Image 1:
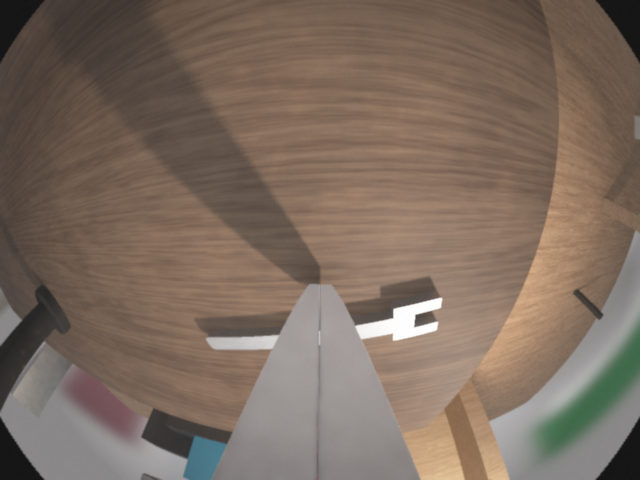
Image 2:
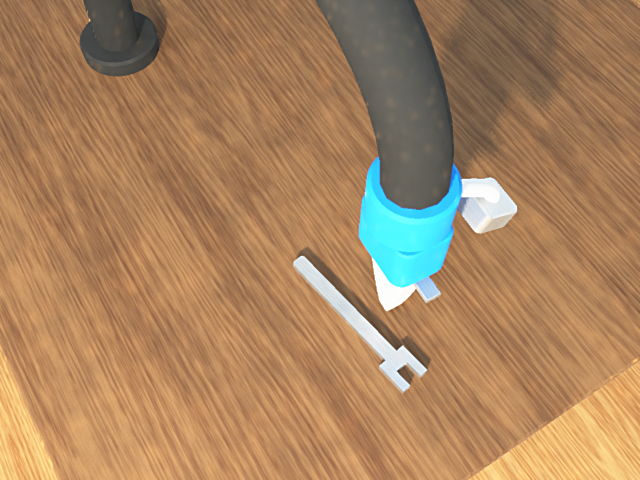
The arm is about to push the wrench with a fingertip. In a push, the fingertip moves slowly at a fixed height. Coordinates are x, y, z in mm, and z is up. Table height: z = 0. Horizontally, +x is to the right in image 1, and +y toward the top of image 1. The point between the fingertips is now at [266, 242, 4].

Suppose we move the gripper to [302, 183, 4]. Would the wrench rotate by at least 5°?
Yes

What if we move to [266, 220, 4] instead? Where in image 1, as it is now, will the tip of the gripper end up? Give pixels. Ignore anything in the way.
[320, 318]

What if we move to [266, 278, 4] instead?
[320, 231]
